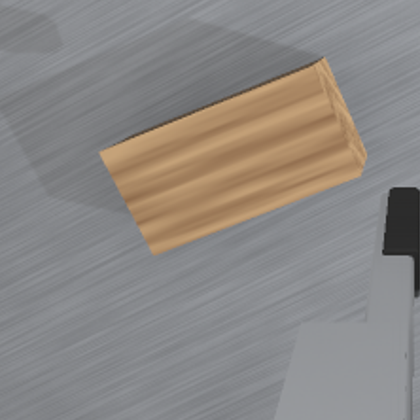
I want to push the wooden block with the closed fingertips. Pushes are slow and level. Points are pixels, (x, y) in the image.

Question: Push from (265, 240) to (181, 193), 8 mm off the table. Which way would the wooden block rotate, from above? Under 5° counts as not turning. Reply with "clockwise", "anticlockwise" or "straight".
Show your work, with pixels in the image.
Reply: In the image, it goes mostly left.
The center of mass is at (241, 153). Projected to the push's height, it's at (246, 149).
The push's line passes below the center of mass.
Pushing left, below the center of mass, turns it clockwise.
Answer: clockwise
